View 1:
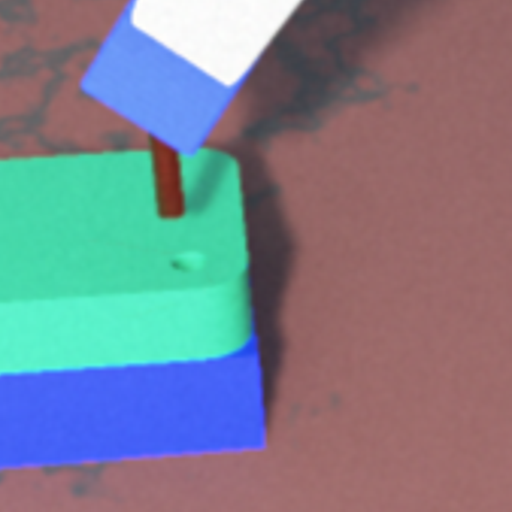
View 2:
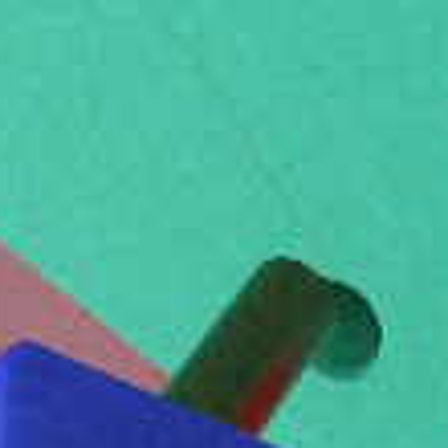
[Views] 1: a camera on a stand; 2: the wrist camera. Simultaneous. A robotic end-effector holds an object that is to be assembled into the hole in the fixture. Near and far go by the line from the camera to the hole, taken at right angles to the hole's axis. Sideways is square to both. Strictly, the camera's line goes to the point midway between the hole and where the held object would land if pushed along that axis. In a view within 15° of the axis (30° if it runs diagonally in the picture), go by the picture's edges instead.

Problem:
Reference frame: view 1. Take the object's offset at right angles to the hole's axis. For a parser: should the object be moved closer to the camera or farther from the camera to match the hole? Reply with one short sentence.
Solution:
It should be moved closer to the camera.
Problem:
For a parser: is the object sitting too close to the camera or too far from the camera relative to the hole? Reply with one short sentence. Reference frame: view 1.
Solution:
It is too far from the camera.
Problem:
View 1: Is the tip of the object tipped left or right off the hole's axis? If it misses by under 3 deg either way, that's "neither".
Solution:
neither
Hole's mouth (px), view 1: (189, 261)
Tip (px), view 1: (171, 213)
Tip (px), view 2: (292, 301)
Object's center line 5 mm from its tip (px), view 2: (253, 355)
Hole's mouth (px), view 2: (332, 328)
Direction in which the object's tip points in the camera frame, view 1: [0.01, 0.79, 0.62]
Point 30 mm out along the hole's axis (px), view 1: (173, 90)
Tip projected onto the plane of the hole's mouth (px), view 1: (174, 248)
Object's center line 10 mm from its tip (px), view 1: (165, 157)
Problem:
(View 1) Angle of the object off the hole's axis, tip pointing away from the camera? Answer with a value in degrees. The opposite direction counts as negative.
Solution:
1
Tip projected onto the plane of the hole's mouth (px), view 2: (338, 238)
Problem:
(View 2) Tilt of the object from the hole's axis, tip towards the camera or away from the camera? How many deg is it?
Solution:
1 deg towards
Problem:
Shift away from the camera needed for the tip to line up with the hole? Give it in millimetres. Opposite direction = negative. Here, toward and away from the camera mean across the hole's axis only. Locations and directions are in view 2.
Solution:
4.8
